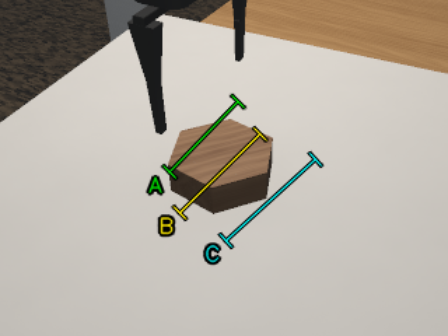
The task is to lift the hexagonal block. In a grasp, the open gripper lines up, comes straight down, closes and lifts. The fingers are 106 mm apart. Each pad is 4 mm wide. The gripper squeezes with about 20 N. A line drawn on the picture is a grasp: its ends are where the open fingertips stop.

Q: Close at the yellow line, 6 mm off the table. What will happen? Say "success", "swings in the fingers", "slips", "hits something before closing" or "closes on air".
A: success
